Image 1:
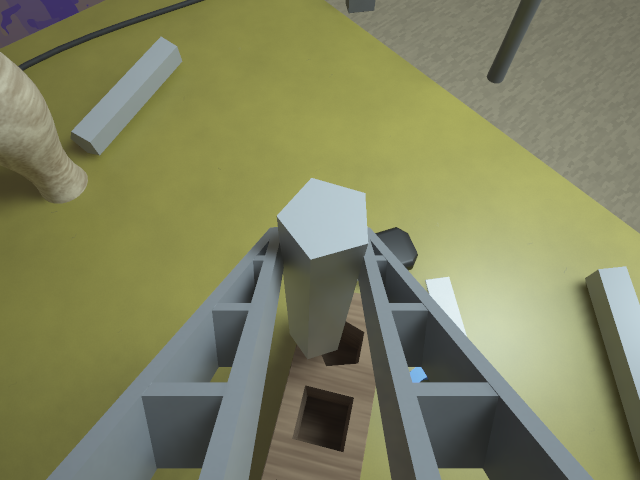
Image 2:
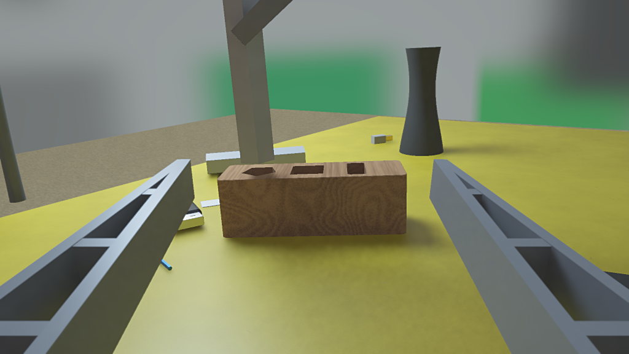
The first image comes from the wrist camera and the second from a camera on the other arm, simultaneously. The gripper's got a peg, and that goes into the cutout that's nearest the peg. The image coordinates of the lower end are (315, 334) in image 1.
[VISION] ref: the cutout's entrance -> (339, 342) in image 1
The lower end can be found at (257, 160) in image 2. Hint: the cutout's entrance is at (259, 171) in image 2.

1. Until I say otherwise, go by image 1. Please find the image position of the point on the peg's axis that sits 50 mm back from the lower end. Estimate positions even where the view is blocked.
(318, 300)

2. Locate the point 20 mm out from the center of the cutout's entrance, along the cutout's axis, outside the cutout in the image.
(341, 332)

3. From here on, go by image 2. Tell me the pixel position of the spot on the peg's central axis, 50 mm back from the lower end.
(250, 93)

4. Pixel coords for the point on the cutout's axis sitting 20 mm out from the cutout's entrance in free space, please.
(257, 146)

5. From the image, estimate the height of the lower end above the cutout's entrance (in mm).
11.8 mm

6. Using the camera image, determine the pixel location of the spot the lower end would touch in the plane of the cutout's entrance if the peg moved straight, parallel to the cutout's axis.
(258, 175)

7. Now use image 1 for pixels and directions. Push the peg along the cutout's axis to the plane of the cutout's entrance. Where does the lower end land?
(316, 339)

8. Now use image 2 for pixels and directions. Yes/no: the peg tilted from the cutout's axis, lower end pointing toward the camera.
yes

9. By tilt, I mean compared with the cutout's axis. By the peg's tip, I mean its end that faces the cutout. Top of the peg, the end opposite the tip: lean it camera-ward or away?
Camera-ward

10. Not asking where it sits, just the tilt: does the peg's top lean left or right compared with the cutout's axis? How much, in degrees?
left, 1°

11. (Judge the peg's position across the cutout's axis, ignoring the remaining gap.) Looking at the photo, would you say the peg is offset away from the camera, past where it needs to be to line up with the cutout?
No

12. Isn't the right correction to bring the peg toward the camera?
No

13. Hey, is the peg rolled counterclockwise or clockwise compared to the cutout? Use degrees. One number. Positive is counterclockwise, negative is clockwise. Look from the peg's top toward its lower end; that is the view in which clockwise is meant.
13

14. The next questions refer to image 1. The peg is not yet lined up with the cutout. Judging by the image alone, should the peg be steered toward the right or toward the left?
Toward the right

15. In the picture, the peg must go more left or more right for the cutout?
More right
